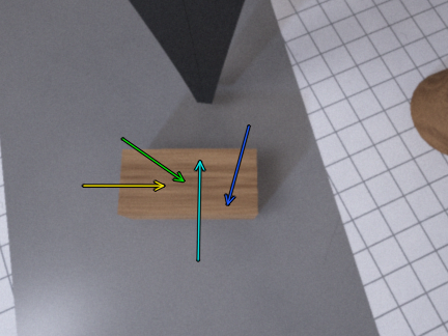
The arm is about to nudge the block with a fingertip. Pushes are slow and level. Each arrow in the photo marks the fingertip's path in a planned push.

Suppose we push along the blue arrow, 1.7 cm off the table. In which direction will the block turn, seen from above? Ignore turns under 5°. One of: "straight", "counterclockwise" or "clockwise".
clockwise
